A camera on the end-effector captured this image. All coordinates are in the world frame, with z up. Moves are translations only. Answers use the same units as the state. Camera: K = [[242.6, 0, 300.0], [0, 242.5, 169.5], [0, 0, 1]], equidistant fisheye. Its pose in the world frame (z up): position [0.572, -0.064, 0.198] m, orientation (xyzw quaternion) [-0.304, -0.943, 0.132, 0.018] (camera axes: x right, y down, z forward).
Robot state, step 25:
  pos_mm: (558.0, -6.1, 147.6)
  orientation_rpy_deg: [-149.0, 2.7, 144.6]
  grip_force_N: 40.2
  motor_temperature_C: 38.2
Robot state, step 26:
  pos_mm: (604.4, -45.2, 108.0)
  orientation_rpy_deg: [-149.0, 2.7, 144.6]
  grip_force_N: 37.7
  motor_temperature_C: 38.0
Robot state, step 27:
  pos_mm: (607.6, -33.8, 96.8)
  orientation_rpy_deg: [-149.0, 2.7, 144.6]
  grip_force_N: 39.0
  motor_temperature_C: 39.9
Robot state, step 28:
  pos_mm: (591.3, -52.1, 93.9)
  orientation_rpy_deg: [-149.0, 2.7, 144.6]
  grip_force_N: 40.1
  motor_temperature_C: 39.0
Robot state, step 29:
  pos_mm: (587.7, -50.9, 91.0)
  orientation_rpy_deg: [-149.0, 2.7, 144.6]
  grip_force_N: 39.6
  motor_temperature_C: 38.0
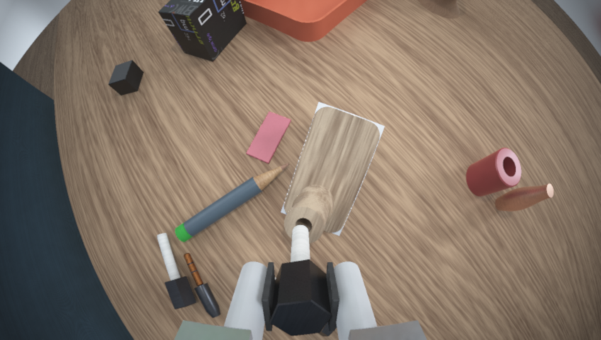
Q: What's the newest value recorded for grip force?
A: 39.6 N
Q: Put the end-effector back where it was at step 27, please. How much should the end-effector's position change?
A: (19.9, 17.1, 5.8)
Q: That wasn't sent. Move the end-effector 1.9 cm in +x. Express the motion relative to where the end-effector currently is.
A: (19.0, 0.0, 0.0)
